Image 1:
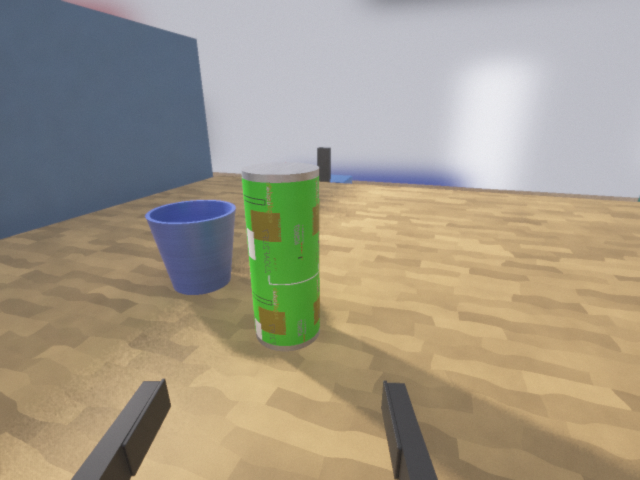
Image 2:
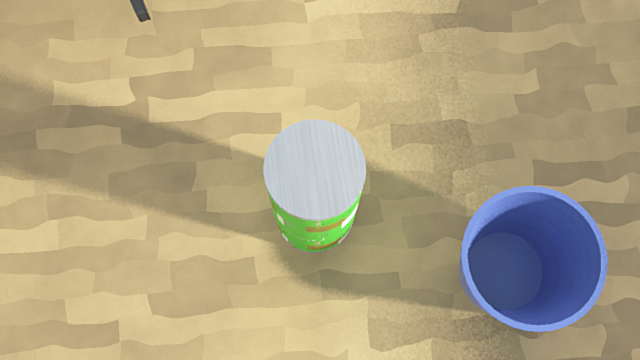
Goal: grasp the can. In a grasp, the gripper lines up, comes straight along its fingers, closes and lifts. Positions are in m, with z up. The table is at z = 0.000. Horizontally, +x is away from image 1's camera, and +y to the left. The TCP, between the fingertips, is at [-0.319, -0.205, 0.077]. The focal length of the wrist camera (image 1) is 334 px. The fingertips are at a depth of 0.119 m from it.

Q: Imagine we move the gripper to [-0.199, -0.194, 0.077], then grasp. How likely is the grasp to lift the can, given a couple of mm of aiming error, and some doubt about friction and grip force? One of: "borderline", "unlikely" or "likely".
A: unlikely

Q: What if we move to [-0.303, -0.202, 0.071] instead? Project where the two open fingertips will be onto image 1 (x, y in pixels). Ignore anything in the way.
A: [182, 373] and [368, 374]

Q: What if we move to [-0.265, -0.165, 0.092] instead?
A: [130, 282] and [284, 283]
